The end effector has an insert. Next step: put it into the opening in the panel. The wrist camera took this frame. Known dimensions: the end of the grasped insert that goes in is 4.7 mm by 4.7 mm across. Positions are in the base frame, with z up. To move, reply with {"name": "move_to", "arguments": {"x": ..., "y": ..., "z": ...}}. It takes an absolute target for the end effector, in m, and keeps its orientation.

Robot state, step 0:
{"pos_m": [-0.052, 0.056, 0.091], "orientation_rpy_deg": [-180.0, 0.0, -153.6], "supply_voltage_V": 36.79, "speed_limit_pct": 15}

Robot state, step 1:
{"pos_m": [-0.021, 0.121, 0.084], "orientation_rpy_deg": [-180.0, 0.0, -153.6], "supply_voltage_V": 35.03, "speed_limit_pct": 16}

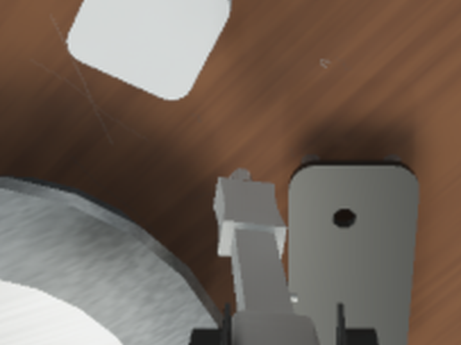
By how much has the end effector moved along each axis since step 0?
[0.031, 0.065, -0.007]
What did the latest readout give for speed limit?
16%
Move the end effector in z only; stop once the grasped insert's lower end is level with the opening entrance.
{"name": "move_to", "arguments": {"x": -0.021, "y": 0.121, "z": 0.080}}
